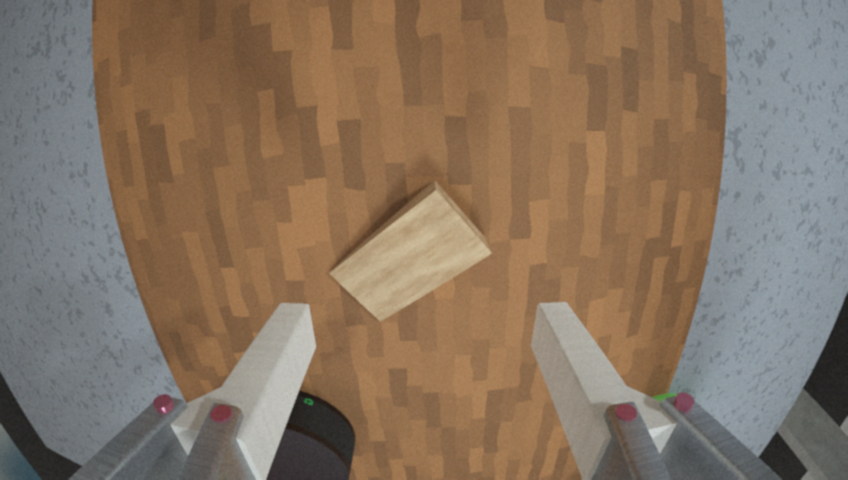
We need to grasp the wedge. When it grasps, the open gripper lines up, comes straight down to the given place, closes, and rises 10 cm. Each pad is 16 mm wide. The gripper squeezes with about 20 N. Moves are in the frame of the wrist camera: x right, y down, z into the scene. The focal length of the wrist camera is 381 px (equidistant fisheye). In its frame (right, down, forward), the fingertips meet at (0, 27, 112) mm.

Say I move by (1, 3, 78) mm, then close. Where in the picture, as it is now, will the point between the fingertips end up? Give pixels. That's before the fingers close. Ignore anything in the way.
(426, 299)

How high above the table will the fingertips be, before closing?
13 mm

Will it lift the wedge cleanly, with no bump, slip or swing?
No
